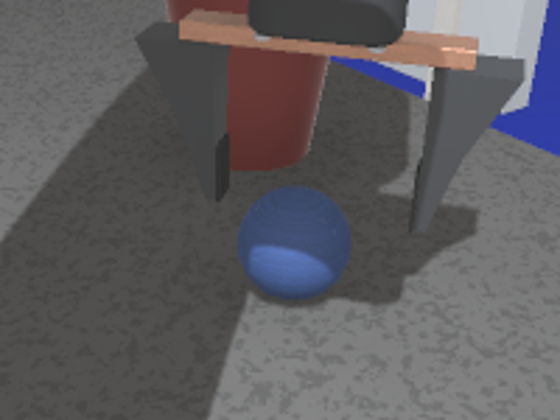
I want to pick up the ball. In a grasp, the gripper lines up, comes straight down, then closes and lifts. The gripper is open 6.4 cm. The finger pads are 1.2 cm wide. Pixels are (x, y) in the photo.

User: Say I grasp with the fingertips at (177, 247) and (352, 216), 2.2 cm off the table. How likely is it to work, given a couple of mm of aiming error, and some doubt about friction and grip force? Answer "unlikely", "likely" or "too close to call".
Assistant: likely
